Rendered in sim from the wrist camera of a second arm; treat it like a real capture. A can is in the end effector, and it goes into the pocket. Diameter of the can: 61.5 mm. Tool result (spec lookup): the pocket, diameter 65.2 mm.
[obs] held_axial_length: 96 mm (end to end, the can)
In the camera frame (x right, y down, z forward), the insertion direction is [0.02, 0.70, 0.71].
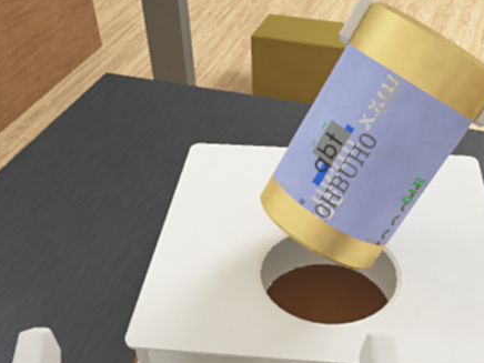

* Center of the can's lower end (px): [314, 231]
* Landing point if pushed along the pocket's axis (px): [313, 258]
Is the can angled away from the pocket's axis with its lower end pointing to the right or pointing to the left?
Left
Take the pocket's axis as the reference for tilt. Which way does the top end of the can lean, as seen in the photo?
Right
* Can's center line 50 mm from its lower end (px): [374, 138]
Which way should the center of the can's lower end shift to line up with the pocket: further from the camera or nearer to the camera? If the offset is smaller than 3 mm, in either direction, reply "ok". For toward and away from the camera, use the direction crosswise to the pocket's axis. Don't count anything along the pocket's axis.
Nearer
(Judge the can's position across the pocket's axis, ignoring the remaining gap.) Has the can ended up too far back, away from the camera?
Yes
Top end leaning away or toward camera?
away
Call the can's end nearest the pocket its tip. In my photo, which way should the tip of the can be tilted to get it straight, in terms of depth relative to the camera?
Away from the camera
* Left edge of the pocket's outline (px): [260, 266]
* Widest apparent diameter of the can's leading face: 122 px
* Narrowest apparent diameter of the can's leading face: 33 px
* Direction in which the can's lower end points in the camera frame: [-0.49, 0.78, 0.38]
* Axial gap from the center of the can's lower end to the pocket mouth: 17 mm
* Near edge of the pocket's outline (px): [325, 323]
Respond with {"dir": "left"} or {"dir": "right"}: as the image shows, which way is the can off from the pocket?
{"dir": "left"}
